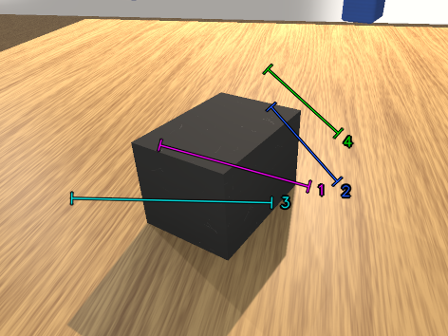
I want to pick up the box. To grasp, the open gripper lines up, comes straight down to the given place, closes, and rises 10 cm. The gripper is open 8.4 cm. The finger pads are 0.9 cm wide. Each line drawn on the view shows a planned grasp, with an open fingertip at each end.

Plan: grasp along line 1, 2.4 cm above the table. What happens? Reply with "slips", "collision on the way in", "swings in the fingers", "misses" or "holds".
holds
